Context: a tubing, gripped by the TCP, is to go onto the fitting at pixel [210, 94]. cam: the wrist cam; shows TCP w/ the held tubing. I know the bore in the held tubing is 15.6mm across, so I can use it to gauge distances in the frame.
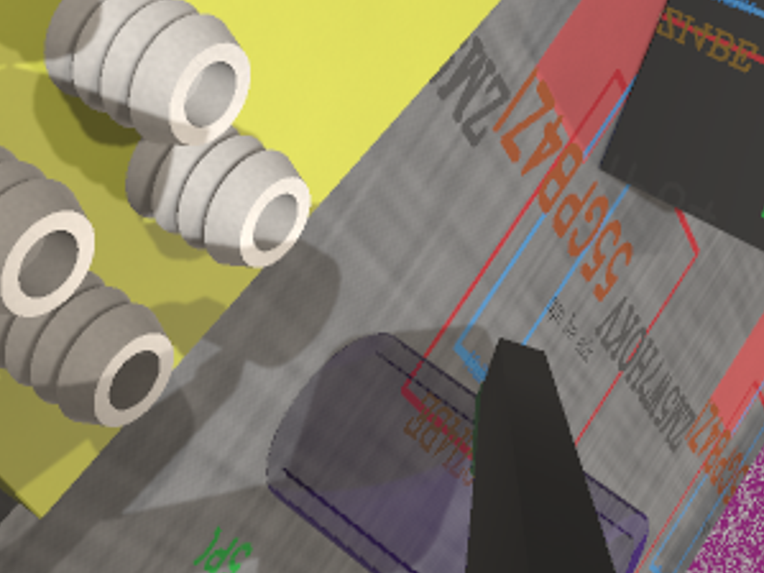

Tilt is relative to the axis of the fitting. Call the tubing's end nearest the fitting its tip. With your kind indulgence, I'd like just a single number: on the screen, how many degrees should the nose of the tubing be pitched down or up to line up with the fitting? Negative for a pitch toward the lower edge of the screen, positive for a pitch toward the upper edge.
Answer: -4.1°

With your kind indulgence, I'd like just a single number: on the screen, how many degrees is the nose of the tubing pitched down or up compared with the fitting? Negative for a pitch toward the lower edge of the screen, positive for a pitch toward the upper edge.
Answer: +4.1°

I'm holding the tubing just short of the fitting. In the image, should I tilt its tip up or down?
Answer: Down

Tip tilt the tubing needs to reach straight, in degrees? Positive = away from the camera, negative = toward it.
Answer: +2.3°

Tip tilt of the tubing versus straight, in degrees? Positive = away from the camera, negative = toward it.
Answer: -2.3°

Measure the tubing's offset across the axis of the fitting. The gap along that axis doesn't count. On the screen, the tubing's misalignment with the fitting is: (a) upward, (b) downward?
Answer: (b) downward

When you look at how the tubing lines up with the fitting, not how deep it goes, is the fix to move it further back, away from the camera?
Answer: No

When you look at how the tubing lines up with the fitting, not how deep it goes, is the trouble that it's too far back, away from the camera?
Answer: Yes

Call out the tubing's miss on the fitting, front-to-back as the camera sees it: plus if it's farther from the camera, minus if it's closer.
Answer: +10 mm
